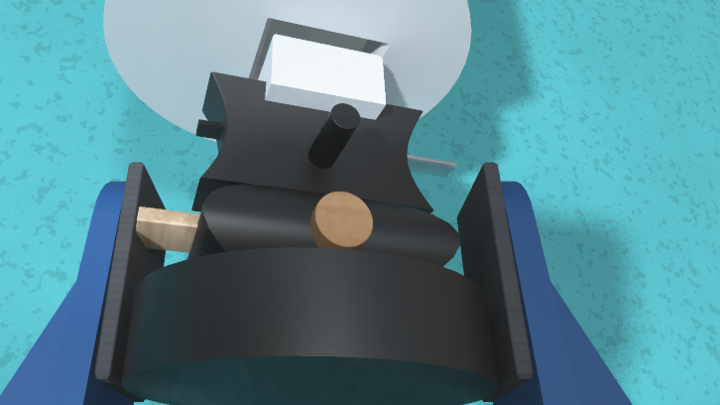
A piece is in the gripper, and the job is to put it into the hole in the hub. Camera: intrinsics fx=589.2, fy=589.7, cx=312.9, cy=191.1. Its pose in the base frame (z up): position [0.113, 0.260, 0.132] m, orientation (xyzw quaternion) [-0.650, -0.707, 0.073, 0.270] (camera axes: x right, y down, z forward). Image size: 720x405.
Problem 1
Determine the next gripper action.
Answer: It's lined up and straight, so push it straight in.
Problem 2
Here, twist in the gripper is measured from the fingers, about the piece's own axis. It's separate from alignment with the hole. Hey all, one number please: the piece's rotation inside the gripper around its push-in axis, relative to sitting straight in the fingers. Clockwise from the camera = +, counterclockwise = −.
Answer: 17°
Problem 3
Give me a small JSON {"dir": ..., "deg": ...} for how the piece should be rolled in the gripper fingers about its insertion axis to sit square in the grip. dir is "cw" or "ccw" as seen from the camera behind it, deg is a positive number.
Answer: {"dir": "ccw", "deg": 17}
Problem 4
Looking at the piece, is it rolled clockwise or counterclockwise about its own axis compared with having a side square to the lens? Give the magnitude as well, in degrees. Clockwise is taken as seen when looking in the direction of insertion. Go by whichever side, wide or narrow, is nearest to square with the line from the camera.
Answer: clockwise, 17 deg
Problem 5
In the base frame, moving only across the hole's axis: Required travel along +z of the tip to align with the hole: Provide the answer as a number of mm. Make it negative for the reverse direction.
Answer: -0.2
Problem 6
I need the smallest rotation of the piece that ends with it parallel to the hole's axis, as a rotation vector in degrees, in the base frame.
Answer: [0, 0, 0]
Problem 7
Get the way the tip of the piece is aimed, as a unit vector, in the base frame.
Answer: [-1.00, -0.01, 0.00]
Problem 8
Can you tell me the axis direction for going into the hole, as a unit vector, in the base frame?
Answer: [-1.00, -0.01, 0.00]
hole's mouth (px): [312, 71]
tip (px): [312, 78]
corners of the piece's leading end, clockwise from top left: [275, 34], [378, 55], [343, 115], [253, 99]
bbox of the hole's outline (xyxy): [248, 23, 383, 111]
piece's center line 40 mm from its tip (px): [313, 321]
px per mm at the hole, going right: 6.1
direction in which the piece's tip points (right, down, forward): [0.00, -0.88, 0.47]
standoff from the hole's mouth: 1.5 mm
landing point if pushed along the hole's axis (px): [312, 71]
